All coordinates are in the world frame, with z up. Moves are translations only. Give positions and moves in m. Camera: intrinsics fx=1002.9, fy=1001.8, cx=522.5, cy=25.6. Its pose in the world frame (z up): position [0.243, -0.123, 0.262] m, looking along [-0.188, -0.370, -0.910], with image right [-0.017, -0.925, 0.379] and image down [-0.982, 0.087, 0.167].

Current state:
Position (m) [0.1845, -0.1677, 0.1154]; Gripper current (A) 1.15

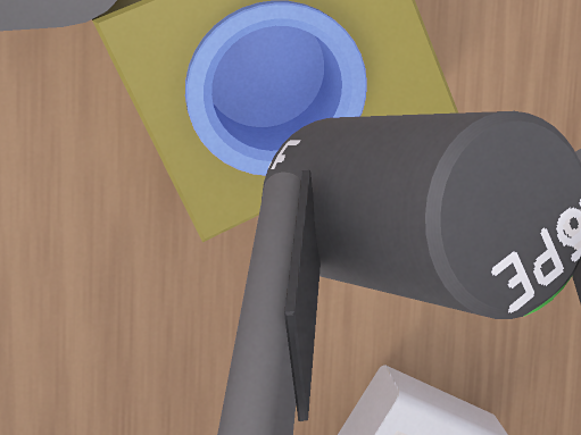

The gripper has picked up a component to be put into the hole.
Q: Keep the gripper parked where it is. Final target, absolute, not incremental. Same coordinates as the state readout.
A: [0.1845, -0.1677, 0.1154]

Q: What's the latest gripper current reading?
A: 1.15 A

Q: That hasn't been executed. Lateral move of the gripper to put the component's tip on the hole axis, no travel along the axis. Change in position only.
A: [0.0059, -0.0001, 0.0000]
